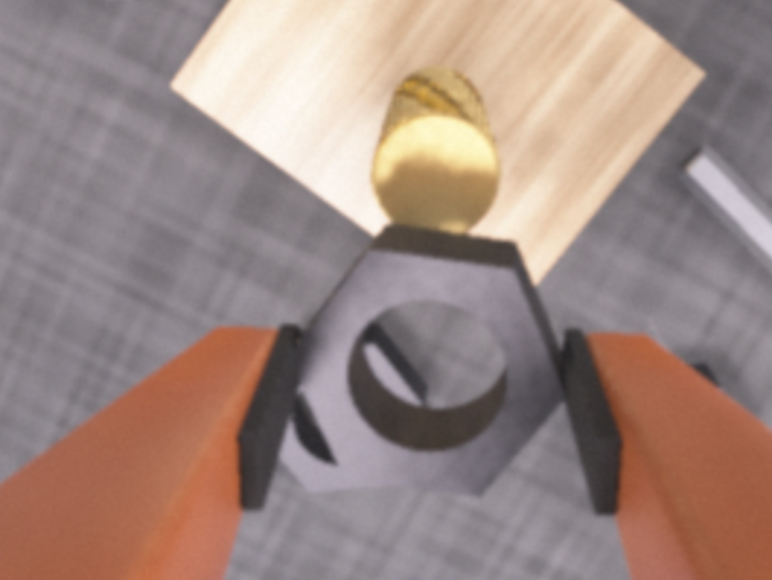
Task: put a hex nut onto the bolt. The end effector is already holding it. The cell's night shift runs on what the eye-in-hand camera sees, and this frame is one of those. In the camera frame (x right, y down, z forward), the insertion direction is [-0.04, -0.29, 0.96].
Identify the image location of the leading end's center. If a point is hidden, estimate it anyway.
(437, 338)

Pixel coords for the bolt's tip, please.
(435, 177)

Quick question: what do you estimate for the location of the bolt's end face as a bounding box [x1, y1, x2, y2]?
[374, 117, 497, 237]

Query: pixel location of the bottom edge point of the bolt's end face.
(436, 237)

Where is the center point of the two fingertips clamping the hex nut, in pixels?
(430, 357)

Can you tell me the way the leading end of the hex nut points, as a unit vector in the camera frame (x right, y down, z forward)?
[0.04, -0.29, 0.96]

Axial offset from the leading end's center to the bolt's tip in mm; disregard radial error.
Can't tell exactly when looking along the axis: roughly 1 to 17 mm. A side view would help.

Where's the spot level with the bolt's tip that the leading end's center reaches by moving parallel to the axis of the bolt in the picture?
(437, 317)

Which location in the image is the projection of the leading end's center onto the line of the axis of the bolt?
(435, 191)

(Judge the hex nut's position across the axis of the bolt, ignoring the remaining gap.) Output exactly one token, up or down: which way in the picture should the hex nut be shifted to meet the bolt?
up

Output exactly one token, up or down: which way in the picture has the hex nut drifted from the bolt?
down

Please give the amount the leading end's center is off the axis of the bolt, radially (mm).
17.2 mm
